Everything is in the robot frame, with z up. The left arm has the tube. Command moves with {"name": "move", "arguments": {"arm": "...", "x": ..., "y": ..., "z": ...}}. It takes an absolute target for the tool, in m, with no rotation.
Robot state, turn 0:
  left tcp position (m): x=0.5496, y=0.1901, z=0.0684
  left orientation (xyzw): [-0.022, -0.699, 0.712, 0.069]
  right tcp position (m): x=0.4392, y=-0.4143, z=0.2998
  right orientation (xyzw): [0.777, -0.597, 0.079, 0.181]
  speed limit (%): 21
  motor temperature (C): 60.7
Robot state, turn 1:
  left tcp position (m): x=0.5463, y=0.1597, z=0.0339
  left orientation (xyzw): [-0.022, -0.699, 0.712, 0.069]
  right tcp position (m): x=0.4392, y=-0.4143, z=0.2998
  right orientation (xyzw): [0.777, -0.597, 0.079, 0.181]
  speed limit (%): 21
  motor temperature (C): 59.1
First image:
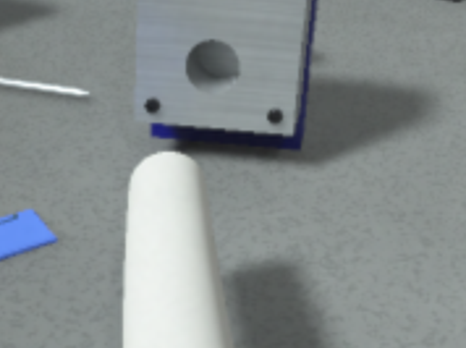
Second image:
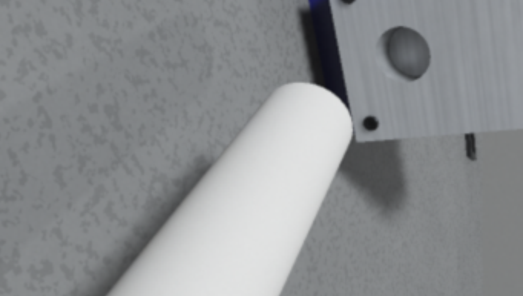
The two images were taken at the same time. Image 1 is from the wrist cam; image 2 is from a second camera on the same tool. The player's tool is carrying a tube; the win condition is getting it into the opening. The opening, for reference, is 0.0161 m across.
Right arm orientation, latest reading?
[0.777, -0.597, 0.079, 0.181]

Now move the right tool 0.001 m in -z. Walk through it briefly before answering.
Now at x=0.4392, y=-0.4143, z=0.2998
Move by x=0.0000, y=0.0000, z=-0.0010
x: 0.4392 + 0.0000 = 0.4392
y: -0.4143 + 0.0000 = -0.4143
z: 0.2998 - 0.0010 = 0.2988
So: {"name": "move", "arguments": {"arm": "right", "x": 0.4392, "y": -0.4143, "z": 0.2988}}
